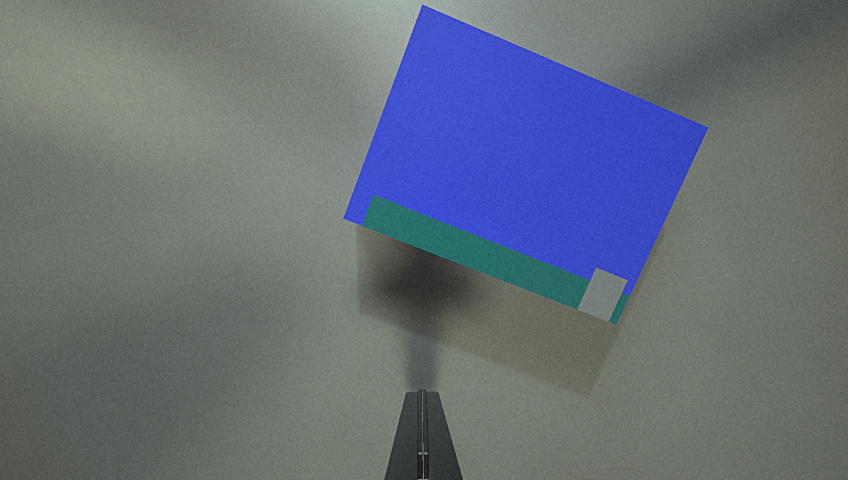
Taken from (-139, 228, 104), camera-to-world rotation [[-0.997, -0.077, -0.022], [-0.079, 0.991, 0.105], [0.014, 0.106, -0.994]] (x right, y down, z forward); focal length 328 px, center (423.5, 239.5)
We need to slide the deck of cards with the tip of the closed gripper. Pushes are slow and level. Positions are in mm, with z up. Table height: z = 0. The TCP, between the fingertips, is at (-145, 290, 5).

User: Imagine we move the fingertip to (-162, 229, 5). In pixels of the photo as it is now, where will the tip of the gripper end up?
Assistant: (494, 211)

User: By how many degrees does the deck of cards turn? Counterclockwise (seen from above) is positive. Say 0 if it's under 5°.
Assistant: 0
